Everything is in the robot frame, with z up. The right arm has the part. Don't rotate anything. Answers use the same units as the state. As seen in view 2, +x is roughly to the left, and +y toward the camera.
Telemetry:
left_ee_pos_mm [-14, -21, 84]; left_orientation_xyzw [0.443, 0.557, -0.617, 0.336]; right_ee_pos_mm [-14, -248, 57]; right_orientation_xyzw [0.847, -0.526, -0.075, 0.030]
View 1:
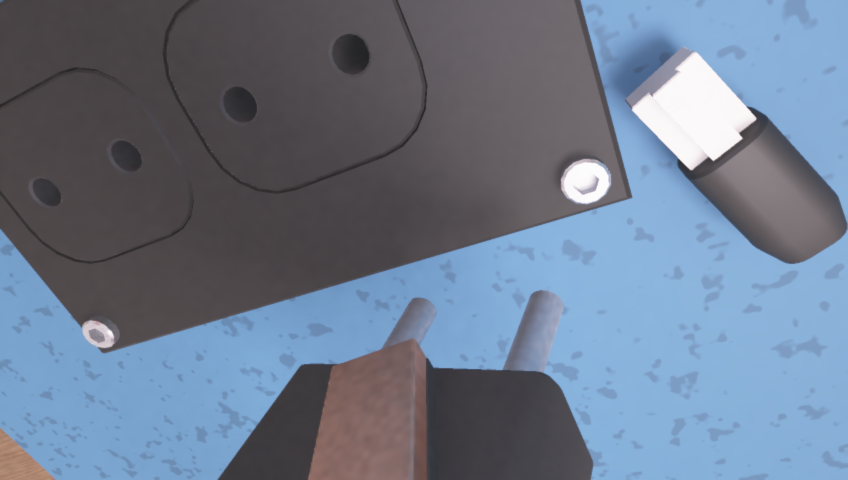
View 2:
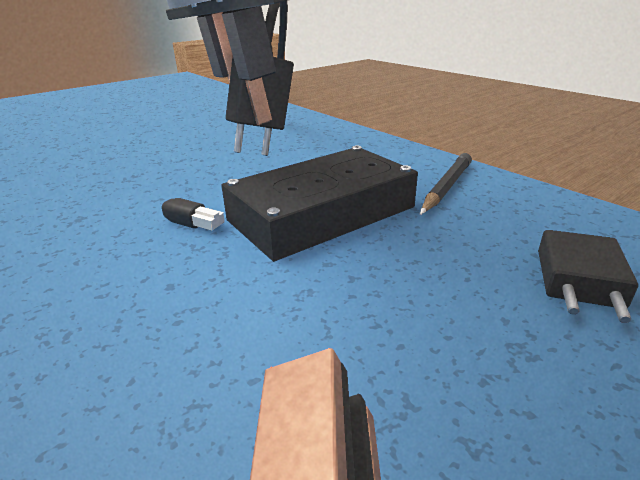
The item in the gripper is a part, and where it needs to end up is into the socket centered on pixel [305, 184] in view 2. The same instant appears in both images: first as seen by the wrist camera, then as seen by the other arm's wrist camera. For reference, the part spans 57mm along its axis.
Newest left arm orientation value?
[0.443, 0.557, -0.617, 0.336]
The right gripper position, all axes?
[-14, -248, 57]
